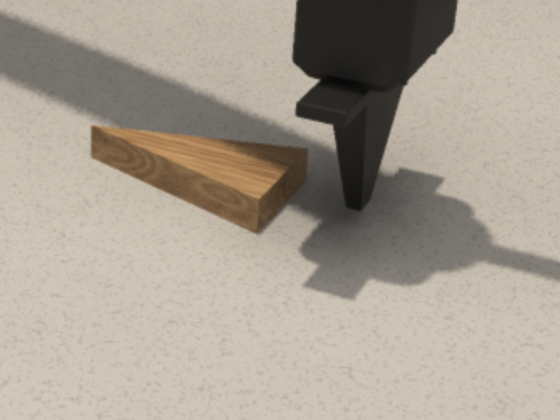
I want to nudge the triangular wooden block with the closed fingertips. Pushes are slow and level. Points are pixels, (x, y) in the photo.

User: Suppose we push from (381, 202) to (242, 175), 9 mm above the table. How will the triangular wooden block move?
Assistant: It slides along with almost no turn.
